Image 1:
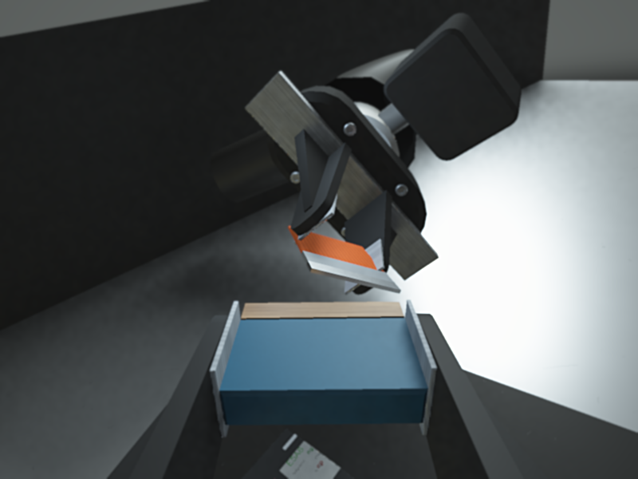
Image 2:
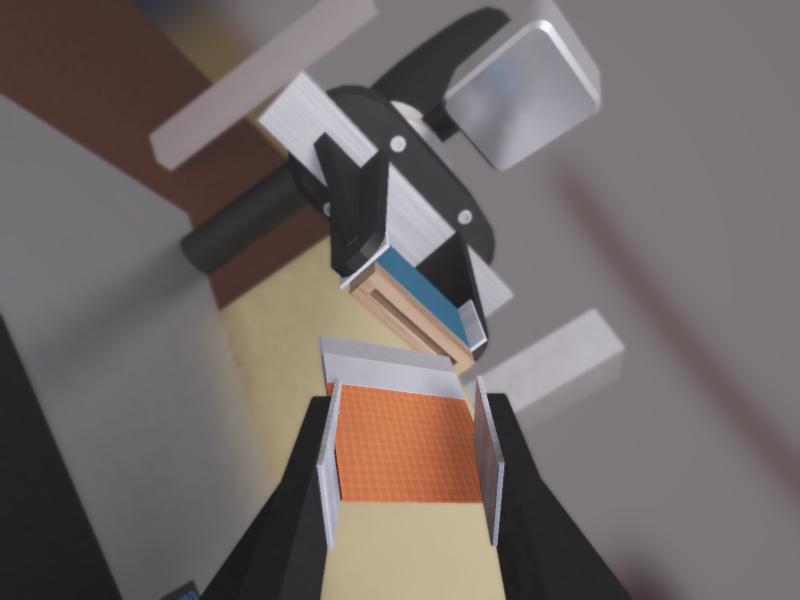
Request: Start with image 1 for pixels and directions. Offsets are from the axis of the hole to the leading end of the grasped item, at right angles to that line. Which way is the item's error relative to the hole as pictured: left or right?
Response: Right

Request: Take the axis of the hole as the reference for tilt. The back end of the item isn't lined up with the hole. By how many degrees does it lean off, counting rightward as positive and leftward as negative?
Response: -15°

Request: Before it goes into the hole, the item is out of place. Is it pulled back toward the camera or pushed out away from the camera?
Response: Pushed out
